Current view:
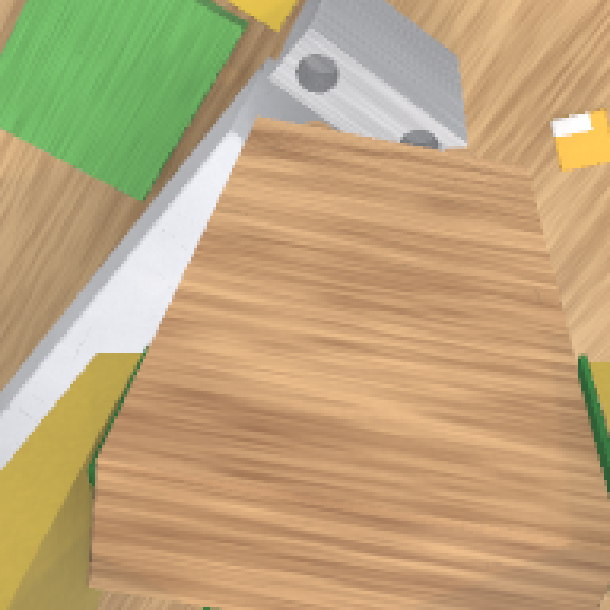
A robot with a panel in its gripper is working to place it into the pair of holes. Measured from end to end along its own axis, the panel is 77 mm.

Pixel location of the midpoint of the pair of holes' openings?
(369,111)
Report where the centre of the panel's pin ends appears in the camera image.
(387,151)
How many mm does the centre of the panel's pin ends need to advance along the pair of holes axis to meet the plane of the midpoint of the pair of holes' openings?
14.5 mm
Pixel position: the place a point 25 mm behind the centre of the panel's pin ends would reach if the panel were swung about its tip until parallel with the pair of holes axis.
(379,230)
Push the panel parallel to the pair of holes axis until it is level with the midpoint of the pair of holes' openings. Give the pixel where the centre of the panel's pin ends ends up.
(390,117)
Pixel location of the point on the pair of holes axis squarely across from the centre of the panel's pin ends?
(363,145)
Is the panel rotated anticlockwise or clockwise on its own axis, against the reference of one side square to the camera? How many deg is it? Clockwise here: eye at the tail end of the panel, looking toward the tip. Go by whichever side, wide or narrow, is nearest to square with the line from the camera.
6° clockwise
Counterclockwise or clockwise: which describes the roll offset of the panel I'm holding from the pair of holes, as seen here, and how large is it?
Counterclockwise, 28°.
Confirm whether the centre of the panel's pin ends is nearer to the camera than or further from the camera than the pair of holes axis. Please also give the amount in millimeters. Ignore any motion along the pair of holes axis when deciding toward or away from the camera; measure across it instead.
0.7 mm further
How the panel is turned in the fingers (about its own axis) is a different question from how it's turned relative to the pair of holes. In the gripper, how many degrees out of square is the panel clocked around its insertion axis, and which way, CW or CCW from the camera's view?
11° CW
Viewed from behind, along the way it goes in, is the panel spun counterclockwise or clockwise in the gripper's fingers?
clockwise
